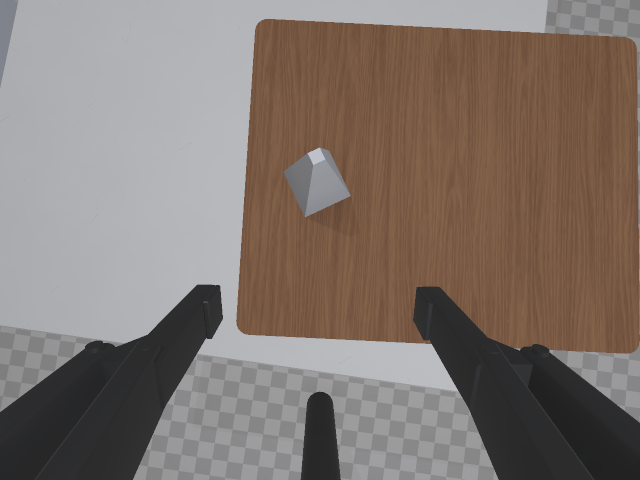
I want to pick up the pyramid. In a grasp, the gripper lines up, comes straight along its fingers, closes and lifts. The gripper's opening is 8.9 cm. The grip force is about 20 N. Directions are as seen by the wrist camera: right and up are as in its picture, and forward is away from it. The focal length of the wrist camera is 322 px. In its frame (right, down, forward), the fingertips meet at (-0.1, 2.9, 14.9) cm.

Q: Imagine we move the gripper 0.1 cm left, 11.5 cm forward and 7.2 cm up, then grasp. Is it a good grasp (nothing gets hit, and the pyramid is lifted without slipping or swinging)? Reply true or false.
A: false
